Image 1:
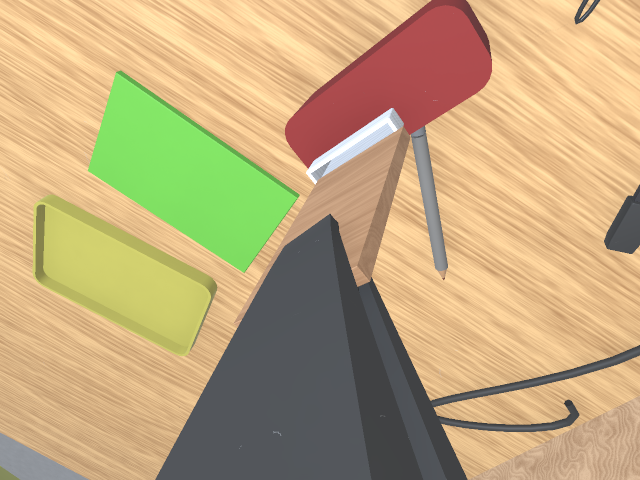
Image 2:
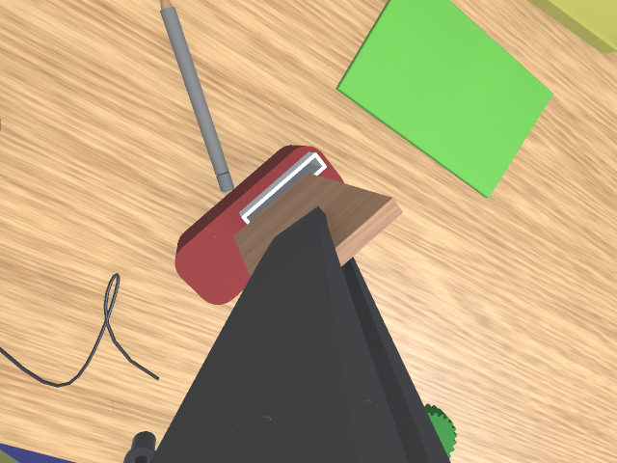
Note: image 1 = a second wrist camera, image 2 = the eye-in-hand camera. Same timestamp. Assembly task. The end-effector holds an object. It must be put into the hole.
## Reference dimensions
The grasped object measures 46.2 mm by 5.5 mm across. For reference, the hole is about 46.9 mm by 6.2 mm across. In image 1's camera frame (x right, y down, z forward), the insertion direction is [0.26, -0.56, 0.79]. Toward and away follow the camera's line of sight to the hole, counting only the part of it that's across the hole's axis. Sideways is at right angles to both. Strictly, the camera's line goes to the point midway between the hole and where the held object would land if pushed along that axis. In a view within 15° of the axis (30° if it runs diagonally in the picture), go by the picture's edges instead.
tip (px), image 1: (362, 159)
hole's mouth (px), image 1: (350, 154)
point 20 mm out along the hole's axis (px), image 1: (341, 173)
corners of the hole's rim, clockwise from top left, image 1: (310, 173), (387, 122), (395, 133), (318, 182)
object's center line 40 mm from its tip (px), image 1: (341, 204)
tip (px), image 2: (274, 208)
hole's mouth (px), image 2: (284, 191)
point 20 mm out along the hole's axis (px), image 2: (293, 196)
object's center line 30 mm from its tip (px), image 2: (287, 219)
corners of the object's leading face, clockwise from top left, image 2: (233, 236), (307, 172), (314, 181), (241, 244)
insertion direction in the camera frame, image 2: [-0.26, -0.20, 0.95]
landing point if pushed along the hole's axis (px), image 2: (268, 203)
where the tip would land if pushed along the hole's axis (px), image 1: (368, 144)
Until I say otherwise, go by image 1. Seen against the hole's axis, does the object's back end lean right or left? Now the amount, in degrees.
0°
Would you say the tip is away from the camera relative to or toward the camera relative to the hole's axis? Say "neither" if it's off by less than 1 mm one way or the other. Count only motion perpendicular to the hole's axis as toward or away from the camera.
toward
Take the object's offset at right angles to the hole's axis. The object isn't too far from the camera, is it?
No, it isn't.
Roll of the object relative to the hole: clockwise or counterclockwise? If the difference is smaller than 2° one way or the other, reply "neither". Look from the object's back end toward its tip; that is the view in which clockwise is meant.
neither
